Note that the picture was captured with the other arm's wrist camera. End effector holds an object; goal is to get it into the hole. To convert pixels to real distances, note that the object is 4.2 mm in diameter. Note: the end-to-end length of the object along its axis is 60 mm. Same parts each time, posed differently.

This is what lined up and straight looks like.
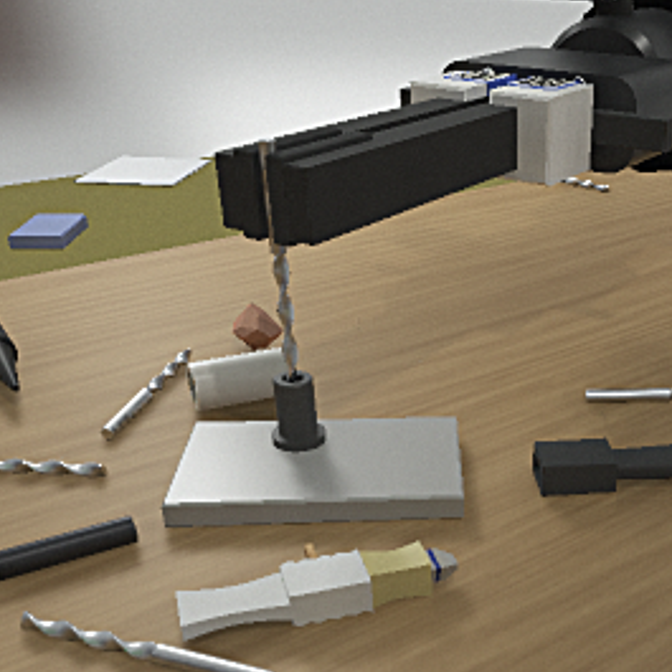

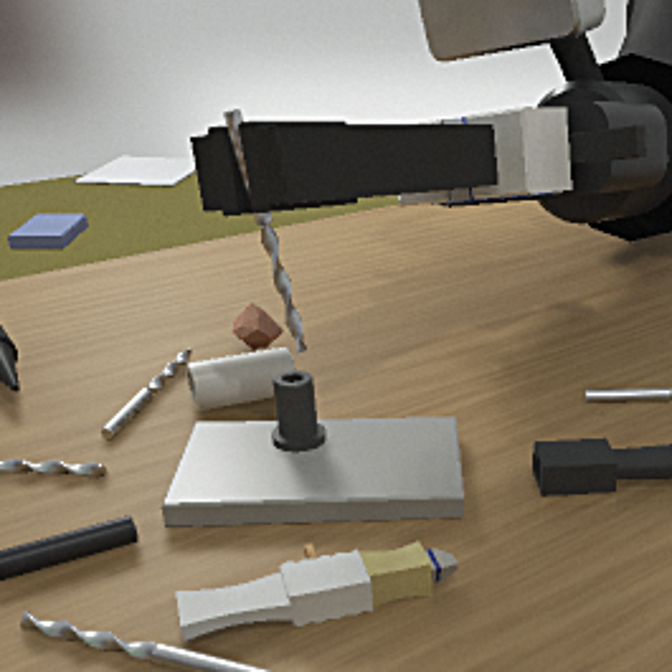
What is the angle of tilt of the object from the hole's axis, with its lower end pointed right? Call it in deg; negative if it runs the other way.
10
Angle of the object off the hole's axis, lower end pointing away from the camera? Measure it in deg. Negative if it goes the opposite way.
-10
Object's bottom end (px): [302, 350]
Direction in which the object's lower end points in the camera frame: [0.20, 0.89, 0.41]
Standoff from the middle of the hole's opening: 6.0 mm

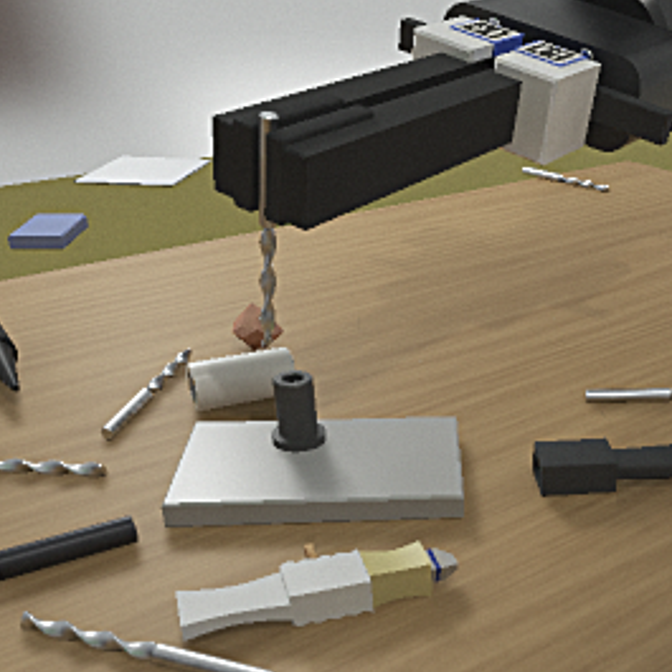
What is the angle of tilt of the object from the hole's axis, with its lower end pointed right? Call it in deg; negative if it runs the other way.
-6
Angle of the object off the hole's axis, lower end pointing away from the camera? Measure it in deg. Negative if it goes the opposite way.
10
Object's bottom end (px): [267, 343]
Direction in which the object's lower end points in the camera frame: [-0.16, 0.75, 0.64]
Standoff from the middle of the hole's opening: 7.1 mm

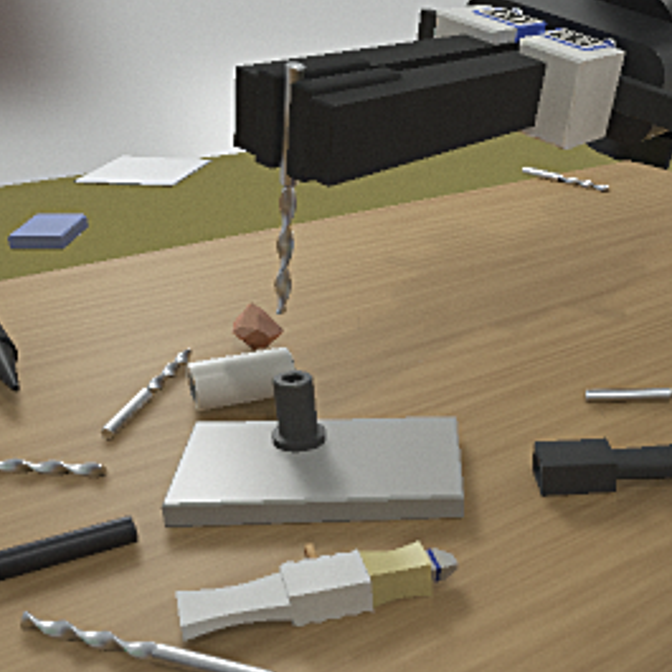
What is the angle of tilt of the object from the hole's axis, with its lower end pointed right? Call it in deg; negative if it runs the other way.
-9
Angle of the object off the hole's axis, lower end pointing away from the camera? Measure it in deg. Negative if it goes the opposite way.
7
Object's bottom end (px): [281, 311]
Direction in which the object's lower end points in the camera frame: [-0.19, 0.78, 0.60]
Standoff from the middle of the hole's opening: 17.8 mm

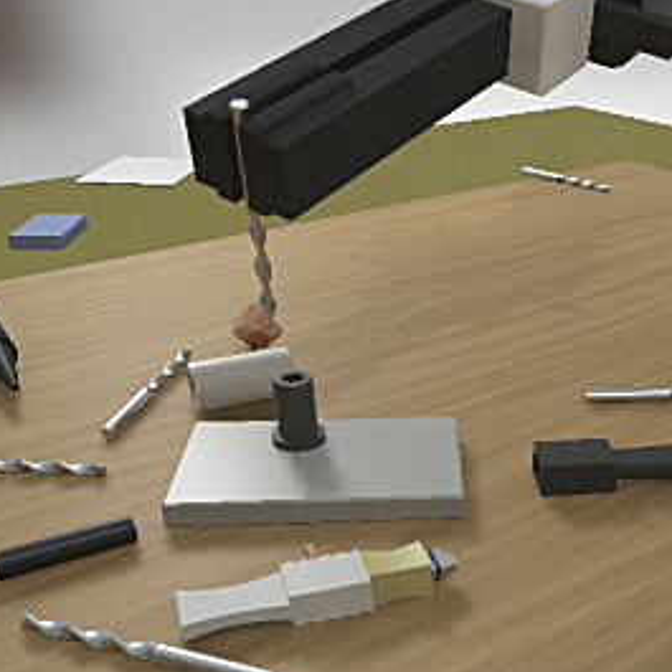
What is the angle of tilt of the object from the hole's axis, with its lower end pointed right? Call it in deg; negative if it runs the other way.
1
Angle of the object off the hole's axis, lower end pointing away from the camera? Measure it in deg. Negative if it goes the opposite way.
17
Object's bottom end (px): [270, 326]
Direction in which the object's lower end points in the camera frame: [-0.07, 0.66, 0.75]
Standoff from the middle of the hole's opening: 12.2 mm

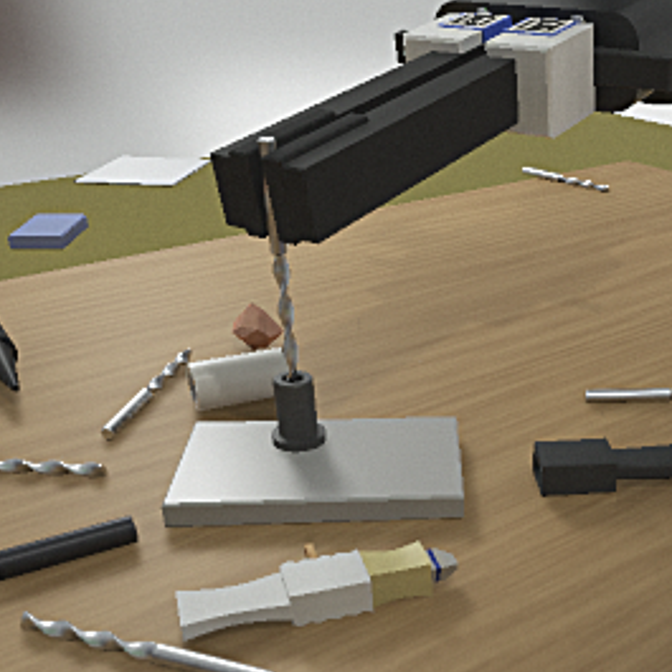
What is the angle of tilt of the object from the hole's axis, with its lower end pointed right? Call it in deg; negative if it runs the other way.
0
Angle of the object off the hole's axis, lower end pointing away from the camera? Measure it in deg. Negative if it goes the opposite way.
0
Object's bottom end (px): [293, 377]
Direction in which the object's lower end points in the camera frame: [-0.02, 0.85, 0.53]
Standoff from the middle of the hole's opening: 0.2 mm

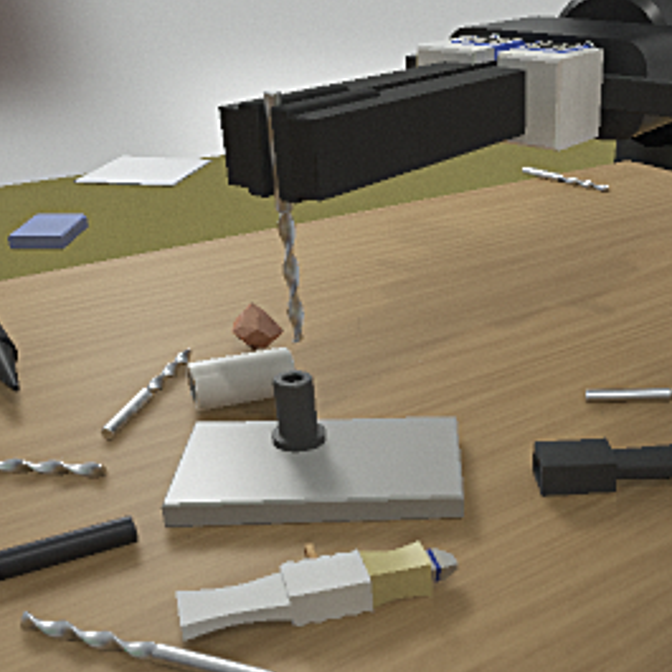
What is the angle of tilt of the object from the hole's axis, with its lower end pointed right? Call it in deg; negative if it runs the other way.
0
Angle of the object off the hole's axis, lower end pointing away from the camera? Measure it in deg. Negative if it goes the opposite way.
0
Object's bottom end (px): [298, 340]
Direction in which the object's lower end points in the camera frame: [-0.02, 0.85, 0.53]
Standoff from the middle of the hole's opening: 10.4 mm

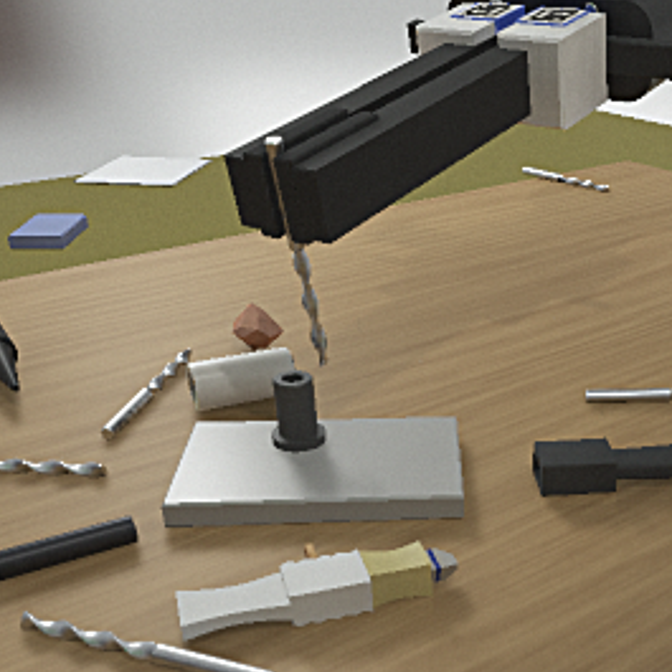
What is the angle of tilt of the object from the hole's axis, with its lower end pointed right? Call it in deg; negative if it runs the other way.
7
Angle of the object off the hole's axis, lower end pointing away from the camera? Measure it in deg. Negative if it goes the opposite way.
7
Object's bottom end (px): [323, 362]
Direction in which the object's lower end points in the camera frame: [0.07, 0.76, 0.65]
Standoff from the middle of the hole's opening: 0.9 mm
